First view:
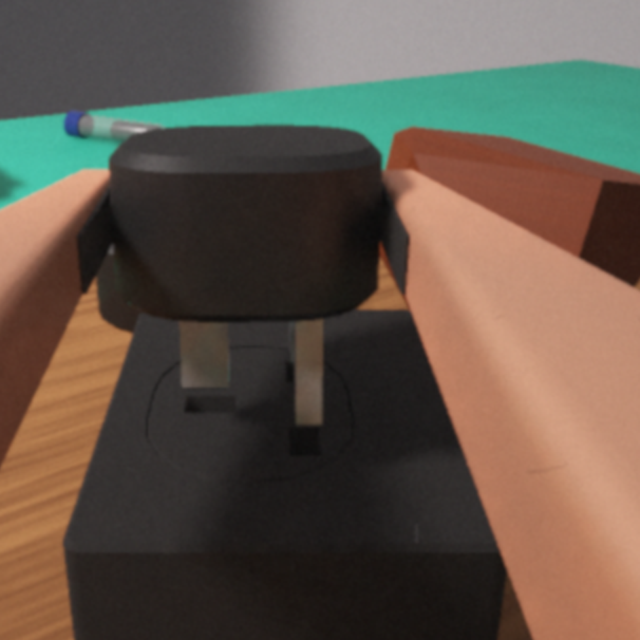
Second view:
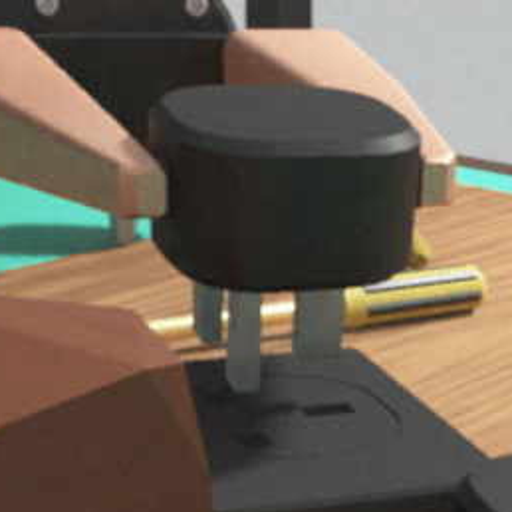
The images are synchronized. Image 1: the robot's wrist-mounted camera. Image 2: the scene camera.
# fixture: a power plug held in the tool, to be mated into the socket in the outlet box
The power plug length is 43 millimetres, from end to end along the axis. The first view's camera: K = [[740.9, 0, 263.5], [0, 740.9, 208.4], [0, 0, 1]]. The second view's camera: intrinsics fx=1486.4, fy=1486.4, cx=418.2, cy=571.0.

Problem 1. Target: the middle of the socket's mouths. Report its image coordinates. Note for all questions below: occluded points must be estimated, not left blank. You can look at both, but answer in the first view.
(250, 404)

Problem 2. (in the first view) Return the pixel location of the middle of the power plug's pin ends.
(249, 384)

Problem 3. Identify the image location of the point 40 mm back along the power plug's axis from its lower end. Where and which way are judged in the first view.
(246, 157)

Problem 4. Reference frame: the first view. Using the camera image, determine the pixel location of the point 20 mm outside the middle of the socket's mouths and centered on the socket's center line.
(249, 307)

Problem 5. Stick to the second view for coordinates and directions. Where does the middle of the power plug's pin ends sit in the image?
(276, 357)

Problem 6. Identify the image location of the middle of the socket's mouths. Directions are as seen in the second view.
(286, 413)

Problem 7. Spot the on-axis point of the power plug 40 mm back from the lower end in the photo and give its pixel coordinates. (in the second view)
(285, 130)

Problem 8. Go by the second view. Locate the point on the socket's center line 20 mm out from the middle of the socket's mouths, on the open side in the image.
(287, 302)

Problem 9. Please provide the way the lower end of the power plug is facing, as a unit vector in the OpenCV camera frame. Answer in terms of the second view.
[-0.09, 0.86, 0.51]

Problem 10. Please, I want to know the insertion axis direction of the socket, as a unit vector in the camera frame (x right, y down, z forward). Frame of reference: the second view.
[-0.05, 0.90, 0.43]

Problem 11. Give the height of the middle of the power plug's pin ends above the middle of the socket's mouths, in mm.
8.3 mm

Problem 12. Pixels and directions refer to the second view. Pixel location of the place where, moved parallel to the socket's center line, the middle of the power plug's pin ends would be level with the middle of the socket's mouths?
(275, 401)

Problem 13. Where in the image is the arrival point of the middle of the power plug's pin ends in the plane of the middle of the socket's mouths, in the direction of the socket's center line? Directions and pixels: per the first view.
(249, 425)

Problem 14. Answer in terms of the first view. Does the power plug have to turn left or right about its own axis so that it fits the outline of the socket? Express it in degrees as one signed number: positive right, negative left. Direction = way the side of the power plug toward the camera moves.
0

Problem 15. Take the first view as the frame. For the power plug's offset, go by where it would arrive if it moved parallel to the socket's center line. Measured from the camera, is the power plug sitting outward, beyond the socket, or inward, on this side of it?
Inward

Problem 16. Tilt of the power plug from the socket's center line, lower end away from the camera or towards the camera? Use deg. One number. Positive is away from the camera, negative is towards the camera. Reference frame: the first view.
-6

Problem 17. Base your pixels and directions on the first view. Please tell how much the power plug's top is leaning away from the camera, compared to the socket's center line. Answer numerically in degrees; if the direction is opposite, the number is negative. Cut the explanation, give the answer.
6

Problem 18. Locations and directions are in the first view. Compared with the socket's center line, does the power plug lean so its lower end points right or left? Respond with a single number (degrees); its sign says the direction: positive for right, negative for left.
0
